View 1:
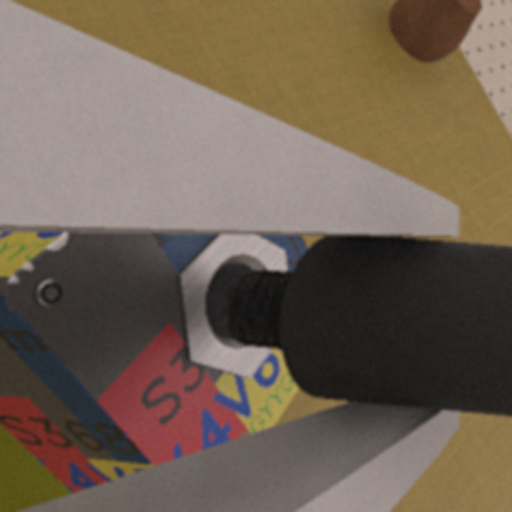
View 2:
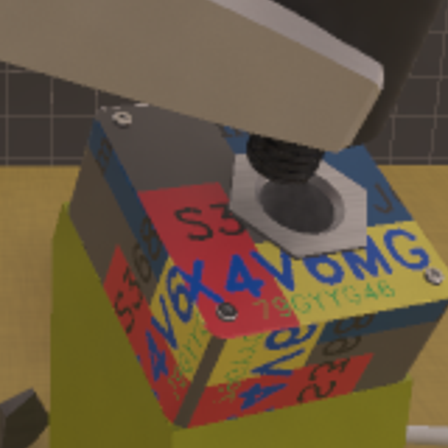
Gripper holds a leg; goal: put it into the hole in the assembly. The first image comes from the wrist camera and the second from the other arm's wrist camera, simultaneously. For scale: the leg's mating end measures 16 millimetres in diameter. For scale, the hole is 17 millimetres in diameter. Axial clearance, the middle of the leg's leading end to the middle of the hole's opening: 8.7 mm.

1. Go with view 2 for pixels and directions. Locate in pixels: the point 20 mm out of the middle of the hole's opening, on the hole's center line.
(331, 130)
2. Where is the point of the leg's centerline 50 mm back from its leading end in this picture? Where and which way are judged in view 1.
(476, 327)
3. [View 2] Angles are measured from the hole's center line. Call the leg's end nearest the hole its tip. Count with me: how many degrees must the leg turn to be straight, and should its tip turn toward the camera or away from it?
3 degrees, toward the camera.
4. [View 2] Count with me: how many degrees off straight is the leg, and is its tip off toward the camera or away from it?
3 degrees, away from the camera.
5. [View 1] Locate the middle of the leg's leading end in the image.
(251, 307)
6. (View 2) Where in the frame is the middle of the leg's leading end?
(280, 159)
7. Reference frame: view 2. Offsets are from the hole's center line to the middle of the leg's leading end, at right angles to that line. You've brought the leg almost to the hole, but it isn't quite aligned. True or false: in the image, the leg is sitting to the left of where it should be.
True
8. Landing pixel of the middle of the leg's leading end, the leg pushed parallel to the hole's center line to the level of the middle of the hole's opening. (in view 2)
(267, 188)
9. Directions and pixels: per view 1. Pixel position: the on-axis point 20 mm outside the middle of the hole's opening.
(321, 303)
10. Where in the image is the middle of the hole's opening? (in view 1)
(242, 301)
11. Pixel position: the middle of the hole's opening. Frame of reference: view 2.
(300, 199)
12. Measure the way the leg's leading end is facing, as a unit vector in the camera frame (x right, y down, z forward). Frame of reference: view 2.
[-0.24, 0.65, 0.72]
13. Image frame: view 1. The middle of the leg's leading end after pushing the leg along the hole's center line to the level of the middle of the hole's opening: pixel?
(216, 306)
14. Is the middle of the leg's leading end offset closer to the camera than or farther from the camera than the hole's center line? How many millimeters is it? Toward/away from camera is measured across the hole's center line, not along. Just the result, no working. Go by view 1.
closer, 7 mm
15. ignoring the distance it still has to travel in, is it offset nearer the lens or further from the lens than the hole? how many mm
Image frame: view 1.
nearer the lens, 7 mm
